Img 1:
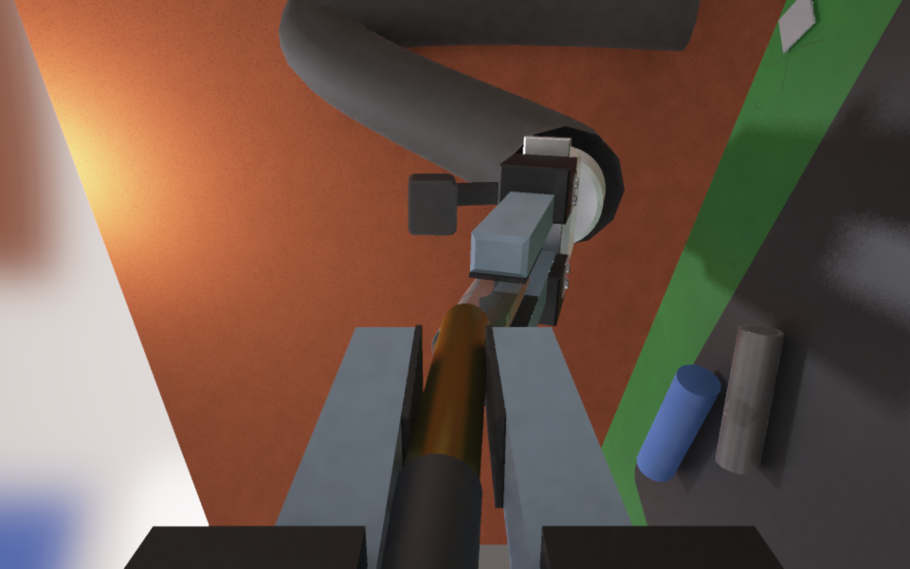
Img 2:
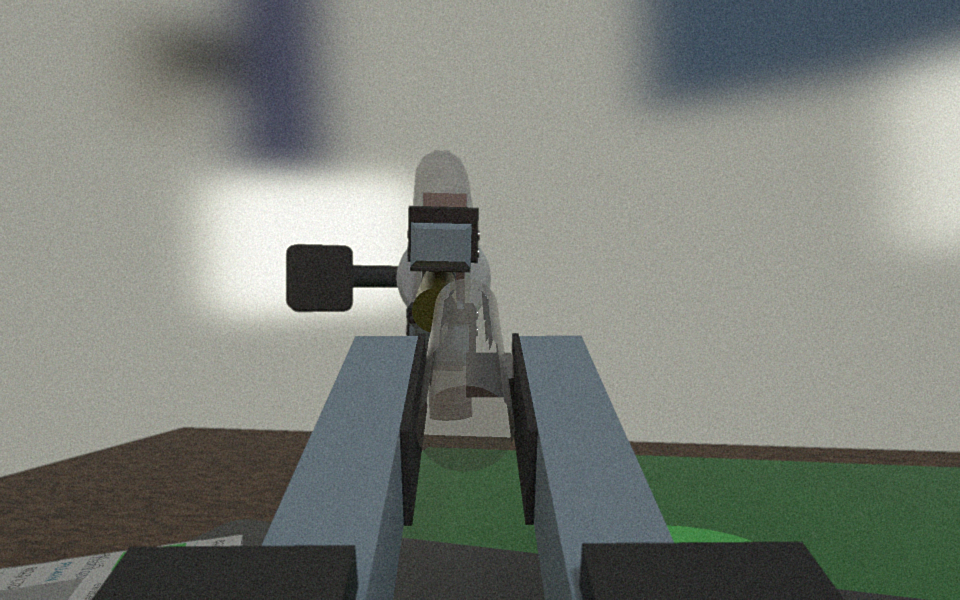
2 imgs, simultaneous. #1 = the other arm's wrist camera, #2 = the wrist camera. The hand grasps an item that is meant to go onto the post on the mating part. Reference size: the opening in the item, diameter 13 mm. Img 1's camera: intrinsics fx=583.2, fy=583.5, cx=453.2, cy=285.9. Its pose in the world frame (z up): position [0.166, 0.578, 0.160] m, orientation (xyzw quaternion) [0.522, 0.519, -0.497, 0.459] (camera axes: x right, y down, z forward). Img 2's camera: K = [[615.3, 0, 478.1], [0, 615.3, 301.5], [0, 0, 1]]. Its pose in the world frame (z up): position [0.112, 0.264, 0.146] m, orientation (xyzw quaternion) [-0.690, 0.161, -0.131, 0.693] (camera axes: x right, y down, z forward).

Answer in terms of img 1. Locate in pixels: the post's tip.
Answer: (465, 325)

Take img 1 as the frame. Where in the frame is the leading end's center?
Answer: (461, 352)

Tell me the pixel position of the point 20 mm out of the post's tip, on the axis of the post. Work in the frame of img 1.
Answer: (469, 299)

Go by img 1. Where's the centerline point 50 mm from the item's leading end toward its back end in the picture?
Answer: (498, 290)

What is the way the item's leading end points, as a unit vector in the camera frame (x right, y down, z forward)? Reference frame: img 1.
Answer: [-0.27, 0.33, -0.90]

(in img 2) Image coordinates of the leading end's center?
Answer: (466, 308)

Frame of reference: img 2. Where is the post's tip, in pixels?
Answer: (434, 310)

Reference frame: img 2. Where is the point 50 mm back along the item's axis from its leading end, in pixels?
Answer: (465, 395)

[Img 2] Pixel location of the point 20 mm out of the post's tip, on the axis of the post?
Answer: (432, 324)

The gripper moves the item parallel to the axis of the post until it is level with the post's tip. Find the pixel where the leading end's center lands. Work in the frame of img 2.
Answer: (466, 307)

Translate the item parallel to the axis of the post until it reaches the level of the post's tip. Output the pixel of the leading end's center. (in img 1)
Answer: (461, 355)

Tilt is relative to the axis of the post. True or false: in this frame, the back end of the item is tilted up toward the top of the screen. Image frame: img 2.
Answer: False

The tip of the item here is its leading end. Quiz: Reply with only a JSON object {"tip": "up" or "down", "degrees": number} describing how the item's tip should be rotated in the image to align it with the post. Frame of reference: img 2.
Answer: {"tip": "down", "degrees": 11}

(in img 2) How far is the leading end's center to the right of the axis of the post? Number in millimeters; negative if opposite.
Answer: 8.7

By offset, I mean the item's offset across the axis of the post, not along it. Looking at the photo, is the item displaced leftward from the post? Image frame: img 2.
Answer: No

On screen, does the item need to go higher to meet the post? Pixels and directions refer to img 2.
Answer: No

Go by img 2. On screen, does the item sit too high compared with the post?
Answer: Yes

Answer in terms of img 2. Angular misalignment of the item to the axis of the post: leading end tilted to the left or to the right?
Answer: right
